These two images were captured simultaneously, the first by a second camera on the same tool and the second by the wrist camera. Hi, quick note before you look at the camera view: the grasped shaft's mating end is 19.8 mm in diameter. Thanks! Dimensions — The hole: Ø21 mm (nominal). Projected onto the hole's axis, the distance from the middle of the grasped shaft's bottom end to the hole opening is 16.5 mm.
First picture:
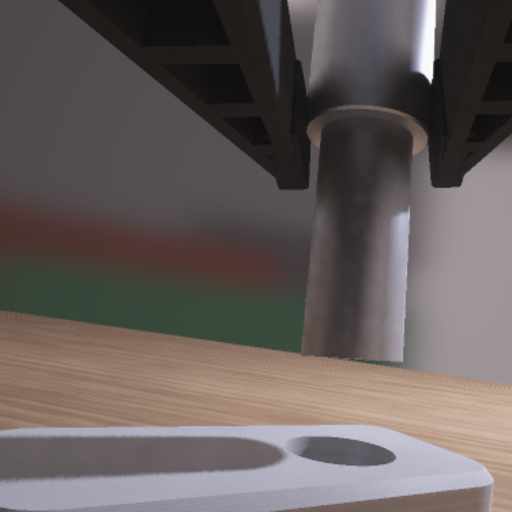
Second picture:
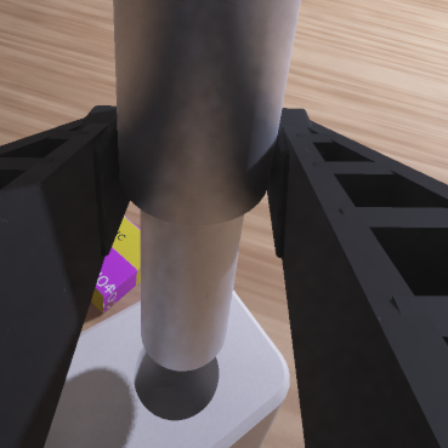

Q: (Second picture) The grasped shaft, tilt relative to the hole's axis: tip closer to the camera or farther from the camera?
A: Closer
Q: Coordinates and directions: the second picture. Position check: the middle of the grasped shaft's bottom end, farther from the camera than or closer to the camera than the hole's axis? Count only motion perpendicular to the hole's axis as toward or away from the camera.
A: Farther
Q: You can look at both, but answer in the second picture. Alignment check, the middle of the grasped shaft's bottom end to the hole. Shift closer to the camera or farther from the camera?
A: Closer
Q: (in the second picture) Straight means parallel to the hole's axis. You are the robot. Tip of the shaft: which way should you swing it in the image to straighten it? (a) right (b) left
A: b
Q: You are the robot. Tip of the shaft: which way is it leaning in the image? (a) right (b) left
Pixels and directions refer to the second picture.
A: a
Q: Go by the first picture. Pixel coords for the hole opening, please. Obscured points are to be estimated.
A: (340, 449)
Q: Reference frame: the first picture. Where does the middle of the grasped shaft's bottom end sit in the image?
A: (351, 358)
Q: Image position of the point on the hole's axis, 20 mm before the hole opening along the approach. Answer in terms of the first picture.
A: (354, 341)
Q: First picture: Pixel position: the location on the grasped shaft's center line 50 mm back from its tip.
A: (368, 122)
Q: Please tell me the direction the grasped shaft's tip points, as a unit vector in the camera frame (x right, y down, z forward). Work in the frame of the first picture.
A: [-0.06, 0.97, -0.22]
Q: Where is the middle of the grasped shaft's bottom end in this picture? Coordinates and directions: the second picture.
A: (184, 326)
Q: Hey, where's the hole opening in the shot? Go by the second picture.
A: (177, 371)
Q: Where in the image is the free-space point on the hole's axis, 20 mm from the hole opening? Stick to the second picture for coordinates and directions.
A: (185, 327)
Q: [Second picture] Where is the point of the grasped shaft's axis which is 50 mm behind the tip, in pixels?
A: (196, 155)
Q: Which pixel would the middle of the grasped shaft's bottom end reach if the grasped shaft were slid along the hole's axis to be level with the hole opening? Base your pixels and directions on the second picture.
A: (177, 362)
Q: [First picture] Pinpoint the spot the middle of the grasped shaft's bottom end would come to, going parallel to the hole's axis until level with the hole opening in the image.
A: (340, 447)
